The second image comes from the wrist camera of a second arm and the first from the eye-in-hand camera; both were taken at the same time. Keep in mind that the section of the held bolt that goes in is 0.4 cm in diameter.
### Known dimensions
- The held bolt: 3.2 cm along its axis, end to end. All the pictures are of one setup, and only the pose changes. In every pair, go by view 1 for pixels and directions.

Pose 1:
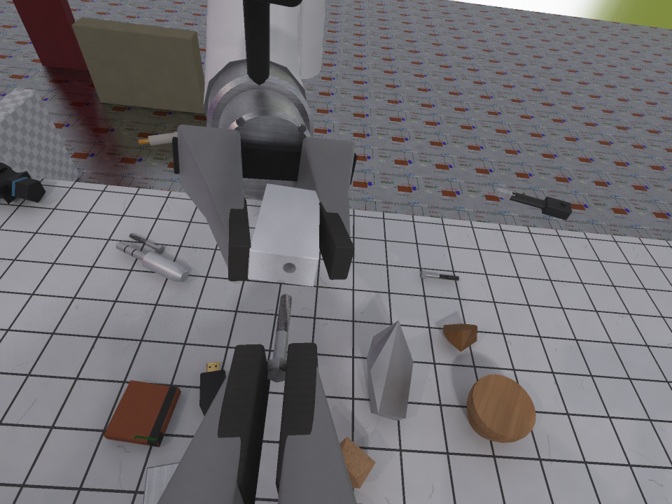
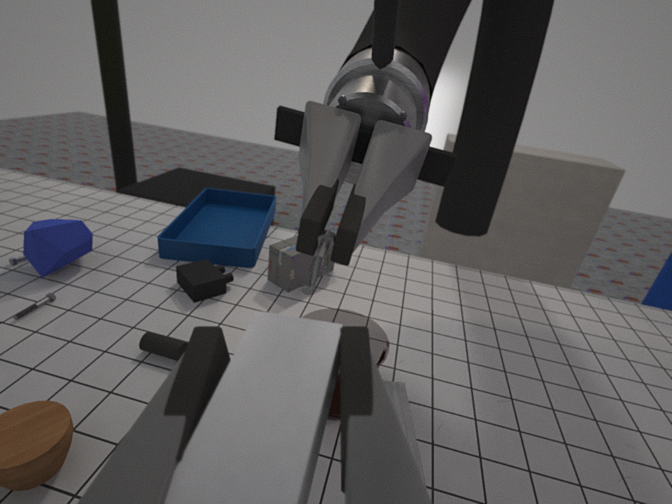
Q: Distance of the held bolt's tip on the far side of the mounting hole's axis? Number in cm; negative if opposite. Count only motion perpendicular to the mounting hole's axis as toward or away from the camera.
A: 0.00

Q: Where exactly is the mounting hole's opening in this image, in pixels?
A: (289, 268)

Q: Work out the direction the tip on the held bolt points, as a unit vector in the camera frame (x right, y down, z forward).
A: [-0.03, -0.59, 0.81]

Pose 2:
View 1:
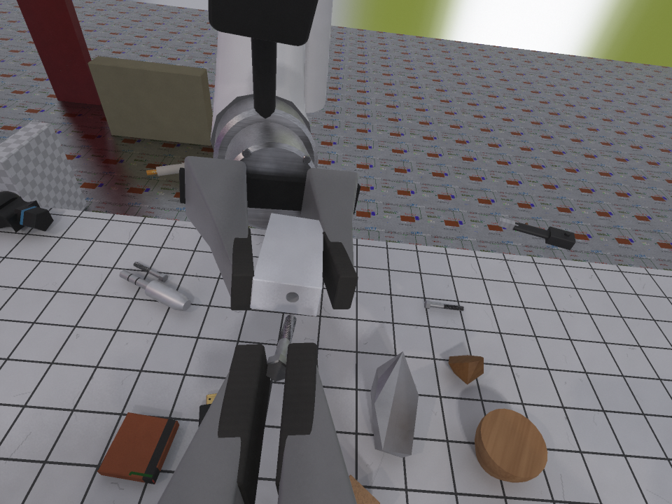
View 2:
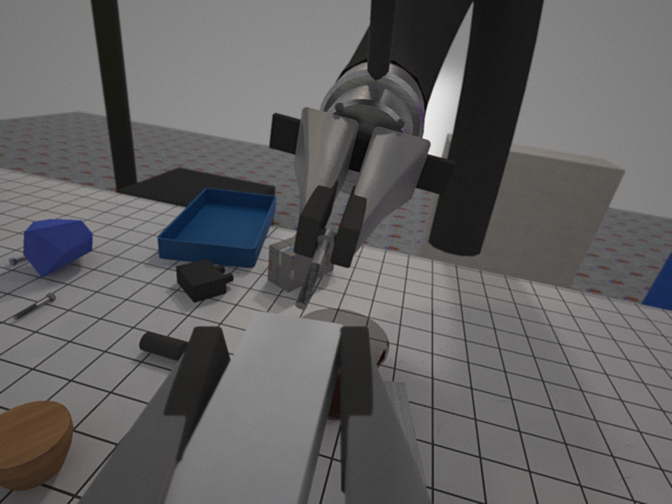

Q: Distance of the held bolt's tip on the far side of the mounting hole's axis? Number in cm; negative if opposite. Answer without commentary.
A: 0.15

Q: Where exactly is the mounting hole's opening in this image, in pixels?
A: (292, 297)

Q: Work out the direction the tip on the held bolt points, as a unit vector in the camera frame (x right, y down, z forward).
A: [0.01, -0.29, 0.96]

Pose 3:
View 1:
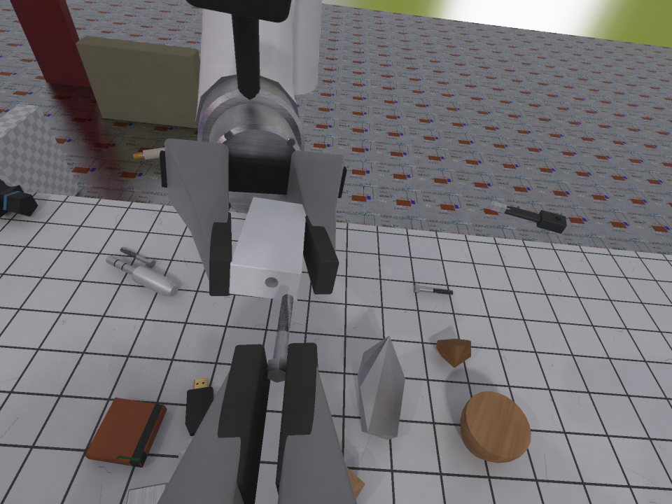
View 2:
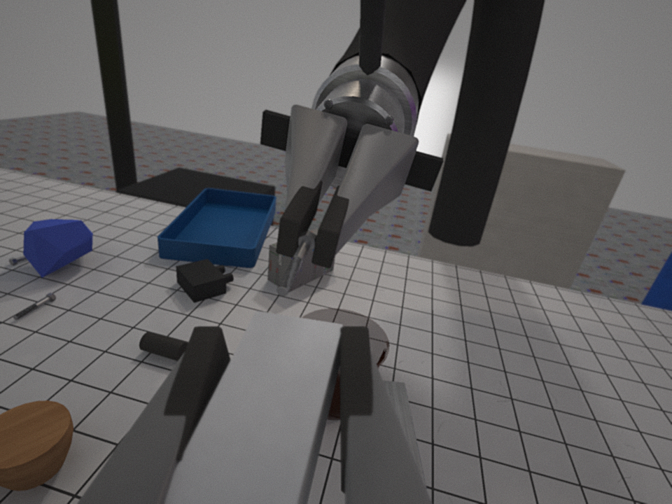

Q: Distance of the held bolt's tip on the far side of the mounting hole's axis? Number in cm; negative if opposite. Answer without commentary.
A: -0.33

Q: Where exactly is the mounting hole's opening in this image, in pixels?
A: (271, 282)

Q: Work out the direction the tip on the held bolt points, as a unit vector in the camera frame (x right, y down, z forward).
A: [-0.01, -0.59, 0.81]

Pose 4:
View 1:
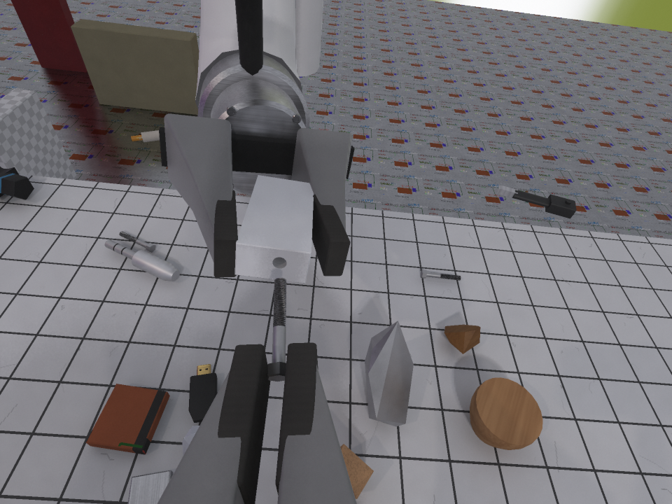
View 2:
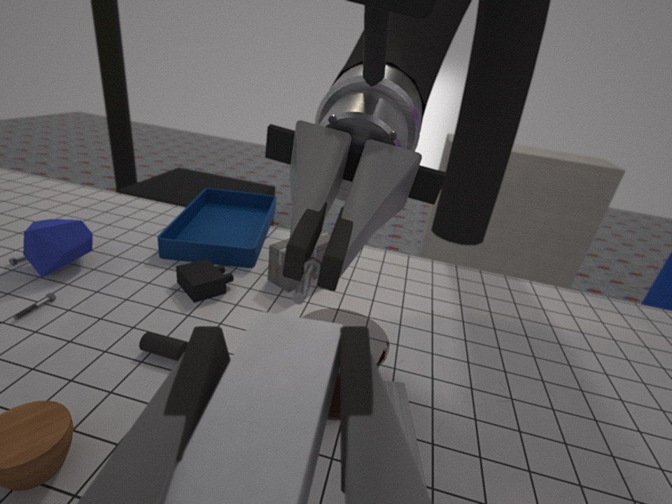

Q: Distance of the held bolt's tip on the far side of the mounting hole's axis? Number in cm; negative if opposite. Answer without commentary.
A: -0.15

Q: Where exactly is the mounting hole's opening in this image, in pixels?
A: (279, 262)

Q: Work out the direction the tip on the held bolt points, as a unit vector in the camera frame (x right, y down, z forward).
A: [-0.06, -0.83, 0.56]
